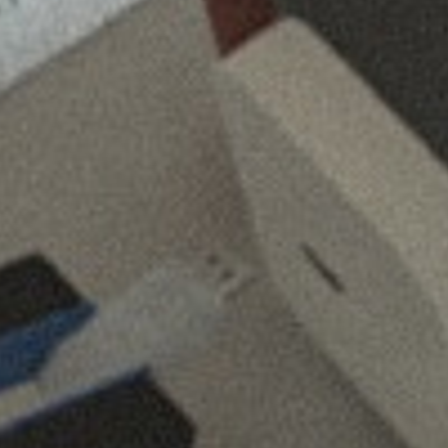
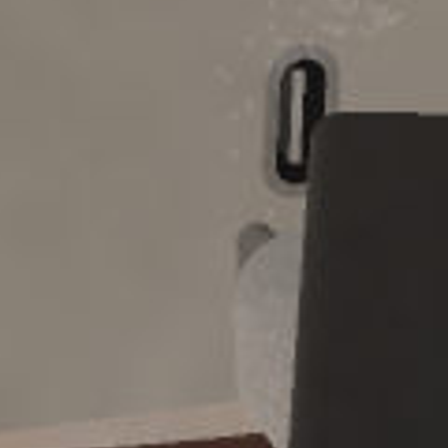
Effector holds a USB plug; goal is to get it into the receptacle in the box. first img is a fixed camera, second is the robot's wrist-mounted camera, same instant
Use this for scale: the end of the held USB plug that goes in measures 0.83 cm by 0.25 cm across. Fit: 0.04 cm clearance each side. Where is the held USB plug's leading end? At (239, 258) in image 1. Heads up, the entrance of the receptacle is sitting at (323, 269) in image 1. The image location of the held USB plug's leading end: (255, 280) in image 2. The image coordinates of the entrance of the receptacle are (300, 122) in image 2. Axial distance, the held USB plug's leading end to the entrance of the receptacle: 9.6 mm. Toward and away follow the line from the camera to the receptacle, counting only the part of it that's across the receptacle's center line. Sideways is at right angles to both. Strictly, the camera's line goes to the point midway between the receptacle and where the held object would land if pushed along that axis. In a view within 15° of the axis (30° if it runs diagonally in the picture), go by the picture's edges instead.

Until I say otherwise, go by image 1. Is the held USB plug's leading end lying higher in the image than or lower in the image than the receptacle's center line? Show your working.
Leading end at (239, 258), receptacle at (323, 269)
Gap along the axis ≈ 9.6 mm
Pushed straight in, it lands at (292, 220)
Its miss has a component of 57.5 px up in the image
Scale that way ≈ 6.81 px/mm
Offset = 57.5 / 6.81 = 8.4 mm
So: Higher
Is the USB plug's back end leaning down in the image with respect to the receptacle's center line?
Yes
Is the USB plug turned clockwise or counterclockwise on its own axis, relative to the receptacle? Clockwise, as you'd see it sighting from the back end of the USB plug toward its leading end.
Counterclockwise
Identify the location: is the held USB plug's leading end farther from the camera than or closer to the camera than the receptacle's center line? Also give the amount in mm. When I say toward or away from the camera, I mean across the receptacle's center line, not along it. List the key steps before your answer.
Image 1: leading end at (239, 258), receptacle at (323, 269)
Image 2: leading end at (255, 280), receptacle at (300, 122)
Let g be the gap along the axis, d the offset away from image 1's camera, and s the offset downward in image 1
s ≈ -8.4 mm
In image 1 it looks 8.8 mm out along the axis: 0.98 g + 0.21 d = 8.8
In image 2 it looks 5.7 mm out along the axis: 0.52 g + 0.8 d - 0.31 s = 5.7
Solving: g = 9.5 mm, d = -2.3 mm
So: 2.3 mm closer
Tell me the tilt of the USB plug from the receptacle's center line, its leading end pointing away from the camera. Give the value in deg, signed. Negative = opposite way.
0
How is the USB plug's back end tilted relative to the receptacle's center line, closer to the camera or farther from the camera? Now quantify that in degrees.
0°
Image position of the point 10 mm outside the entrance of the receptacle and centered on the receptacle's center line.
(268, 308)
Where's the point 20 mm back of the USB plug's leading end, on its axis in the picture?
(131, 343)
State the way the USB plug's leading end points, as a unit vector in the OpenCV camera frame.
[0.73, -0.59, 0.35]
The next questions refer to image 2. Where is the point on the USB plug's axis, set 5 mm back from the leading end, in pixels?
(282, 313)
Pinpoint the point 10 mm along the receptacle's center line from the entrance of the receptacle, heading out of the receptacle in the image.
(354, 186)
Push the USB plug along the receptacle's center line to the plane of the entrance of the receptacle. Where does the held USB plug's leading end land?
(209, 215)
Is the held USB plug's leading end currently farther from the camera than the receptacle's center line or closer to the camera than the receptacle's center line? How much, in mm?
1.4 mm farther
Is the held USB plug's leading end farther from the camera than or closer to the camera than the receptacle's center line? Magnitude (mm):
1.4 mm farther
